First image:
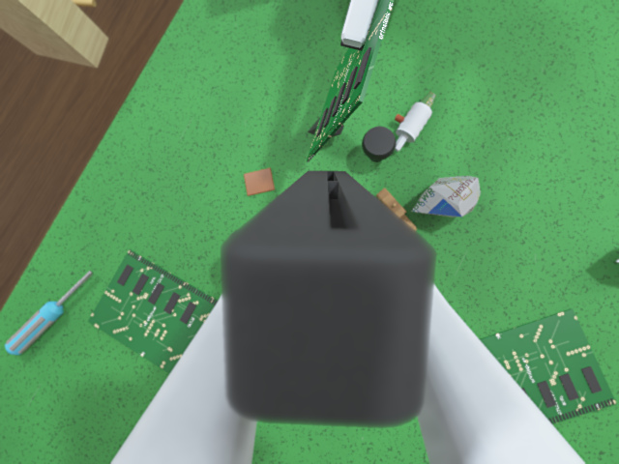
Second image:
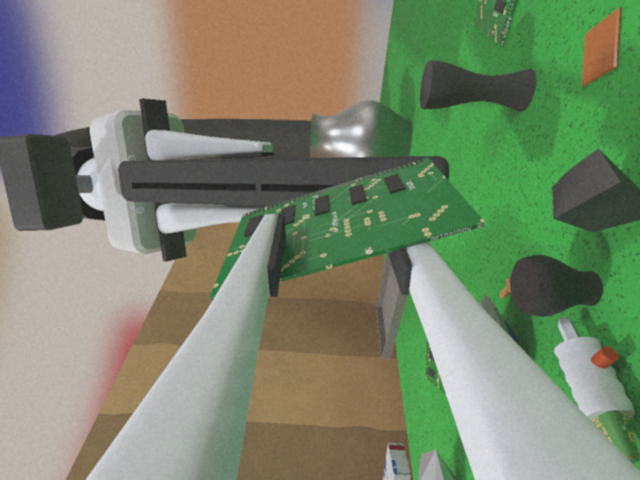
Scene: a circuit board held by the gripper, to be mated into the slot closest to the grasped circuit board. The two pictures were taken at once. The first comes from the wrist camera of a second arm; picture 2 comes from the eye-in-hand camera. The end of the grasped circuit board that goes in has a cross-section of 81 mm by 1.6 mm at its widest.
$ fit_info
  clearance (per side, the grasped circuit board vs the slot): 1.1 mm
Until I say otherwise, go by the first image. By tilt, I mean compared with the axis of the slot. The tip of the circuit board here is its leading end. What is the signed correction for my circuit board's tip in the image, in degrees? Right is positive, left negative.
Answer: 15°
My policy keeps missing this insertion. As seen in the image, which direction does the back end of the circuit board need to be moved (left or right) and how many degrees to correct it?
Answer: Left, 15 degrees
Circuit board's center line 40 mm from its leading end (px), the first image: (351, 62)
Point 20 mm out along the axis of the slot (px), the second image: (324, 193)
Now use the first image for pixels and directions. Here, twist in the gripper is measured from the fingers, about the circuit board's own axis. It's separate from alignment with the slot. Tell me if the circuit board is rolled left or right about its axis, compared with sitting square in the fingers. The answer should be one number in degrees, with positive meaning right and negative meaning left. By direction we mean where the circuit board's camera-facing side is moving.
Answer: +17
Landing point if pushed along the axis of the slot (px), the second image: (344, 184)
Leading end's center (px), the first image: (327, 138)
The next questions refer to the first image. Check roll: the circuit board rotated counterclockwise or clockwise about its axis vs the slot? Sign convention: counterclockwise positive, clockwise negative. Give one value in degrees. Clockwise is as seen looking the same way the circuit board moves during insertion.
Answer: +14
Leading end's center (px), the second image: (332, 188)
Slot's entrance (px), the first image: (331, 174)
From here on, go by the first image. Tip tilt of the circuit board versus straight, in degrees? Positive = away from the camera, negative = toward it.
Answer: -22°
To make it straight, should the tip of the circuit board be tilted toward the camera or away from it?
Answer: The tip should be tilted 22° away from the camera.
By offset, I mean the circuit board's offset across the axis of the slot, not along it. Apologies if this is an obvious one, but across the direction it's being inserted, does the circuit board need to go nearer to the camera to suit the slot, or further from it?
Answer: nearer
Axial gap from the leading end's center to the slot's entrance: 16.3 mm
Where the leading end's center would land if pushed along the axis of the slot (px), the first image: (327, 174)
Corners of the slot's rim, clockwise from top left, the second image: (260, 183), (433, 186), (432, 194), (261, 191)
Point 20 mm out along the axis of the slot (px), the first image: (332, 130)
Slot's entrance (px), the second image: (339, 189)
